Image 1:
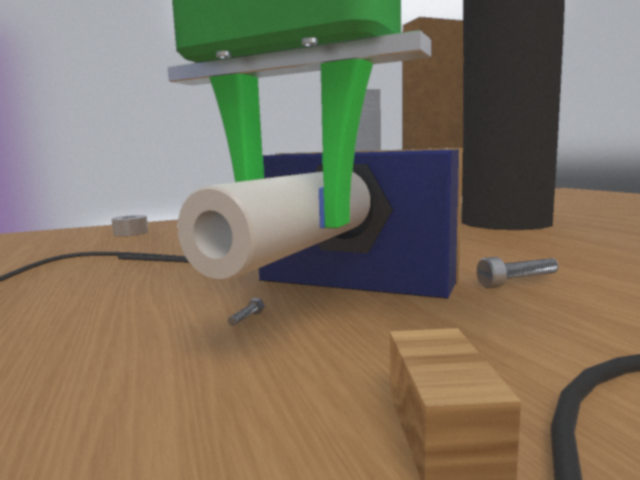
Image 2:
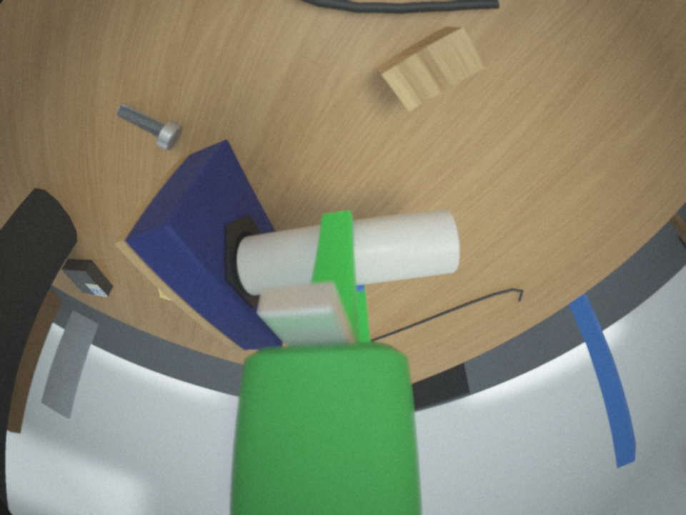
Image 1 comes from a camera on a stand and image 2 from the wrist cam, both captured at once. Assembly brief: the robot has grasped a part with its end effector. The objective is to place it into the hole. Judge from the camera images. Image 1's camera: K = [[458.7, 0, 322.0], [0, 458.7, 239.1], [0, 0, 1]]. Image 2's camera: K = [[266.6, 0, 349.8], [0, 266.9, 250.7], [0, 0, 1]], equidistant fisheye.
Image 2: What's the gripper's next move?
Swing the part's rear end 2° up in the image, pivoting on its tip. Move the part 3 mm up in the image and 3 mm away from the camera. Then slide it straight in.
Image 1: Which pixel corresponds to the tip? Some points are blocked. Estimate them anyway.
[341, 200]
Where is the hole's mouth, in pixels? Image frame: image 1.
[343, 208]
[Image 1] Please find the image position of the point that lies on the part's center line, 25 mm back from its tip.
[317, 206]
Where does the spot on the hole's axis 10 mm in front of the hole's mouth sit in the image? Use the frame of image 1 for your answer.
[335, 211]
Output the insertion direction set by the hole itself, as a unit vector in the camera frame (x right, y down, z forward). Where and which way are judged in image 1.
[0.39, -0.19, 0.90]
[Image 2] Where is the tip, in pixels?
[252, 265]
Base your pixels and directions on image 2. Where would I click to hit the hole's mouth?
[251, 259]
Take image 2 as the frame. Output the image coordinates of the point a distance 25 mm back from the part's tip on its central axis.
[300, 259]
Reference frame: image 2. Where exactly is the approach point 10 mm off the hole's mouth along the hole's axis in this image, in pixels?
[268, 256]
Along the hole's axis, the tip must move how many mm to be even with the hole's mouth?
2 mm
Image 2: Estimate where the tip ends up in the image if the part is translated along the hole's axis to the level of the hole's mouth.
[249, 266]
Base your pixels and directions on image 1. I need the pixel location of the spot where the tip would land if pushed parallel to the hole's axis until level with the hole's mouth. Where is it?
[343, 199]
